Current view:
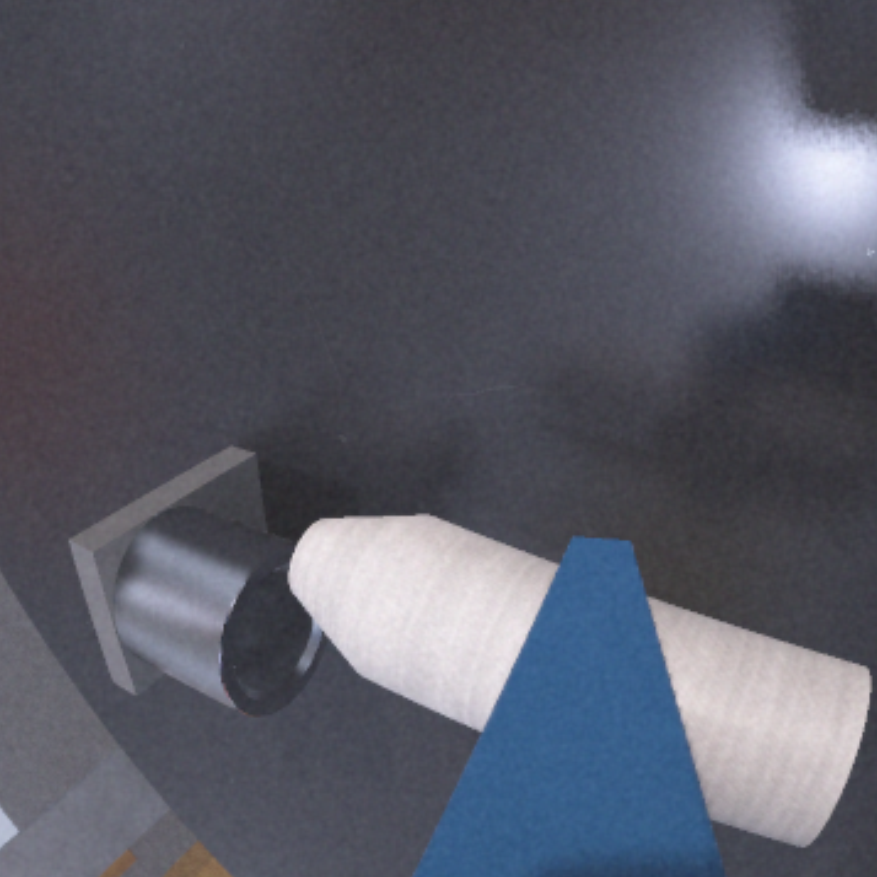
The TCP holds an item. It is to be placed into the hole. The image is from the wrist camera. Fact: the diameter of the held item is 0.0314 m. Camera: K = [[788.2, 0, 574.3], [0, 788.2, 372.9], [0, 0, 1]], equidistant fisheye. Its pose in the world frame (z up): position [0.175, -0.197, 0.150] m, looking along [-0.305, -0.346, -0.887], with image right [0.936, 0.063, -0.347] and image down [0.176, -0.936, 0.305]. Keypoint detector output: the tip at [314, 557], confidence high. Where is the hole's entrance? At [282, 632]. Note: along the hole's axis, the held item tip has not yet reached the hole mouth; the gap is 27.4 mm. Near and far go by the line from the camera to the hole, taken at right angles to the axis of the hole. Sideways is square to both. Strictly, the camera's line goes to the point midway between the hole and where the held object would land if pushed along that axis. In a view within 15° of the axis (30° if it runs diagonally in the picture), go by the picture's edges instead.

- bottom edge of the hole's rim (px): [261, 693]
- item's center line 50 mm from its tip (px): [562, 665]
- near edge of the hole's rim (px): [244, 621]
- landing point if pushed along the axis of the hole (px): [210, 520]
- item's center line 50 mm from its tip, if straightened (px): [567, 634]

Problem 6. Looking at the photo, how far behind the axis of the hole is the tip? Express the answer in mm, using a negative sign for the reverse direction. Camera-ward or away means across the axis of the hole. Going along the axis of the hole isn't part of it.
-38.7

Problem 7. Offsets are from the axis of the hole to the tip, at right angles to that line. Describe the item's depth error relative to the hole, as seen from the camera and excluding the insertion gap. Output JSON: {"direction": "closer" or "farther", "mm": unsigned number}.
{"direction": "closer", "mm": 38.7}

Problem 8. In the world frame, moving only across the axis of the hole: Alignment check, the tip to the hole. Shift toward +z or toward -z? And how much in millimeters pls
-z, 15.4 mm

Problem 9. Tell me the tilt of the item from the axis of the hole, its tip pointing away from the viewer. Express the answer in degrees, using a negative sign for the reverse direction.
-5

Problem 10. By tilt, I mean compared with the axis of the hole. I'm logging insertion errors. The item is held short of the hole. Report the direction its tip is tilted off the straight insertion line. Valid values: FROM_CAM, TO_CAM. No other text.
TO_CAM

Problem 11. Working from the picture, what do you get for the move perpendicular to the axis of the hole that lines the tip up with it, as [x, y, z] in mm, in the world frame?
[0.7, -39.6, -15.4]

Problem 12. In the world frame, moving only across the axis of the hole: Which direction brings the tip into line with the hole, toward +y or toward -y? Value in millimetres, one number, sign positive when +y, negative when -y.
-39.6

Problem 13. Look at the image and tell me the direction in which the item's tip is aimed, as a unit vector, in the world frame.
[-0.99, 0.12, 0.00]

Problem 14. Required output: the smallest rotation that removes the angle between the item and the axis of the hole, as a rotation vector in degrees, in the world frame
[0, 0, 8]
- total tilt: 8 deg
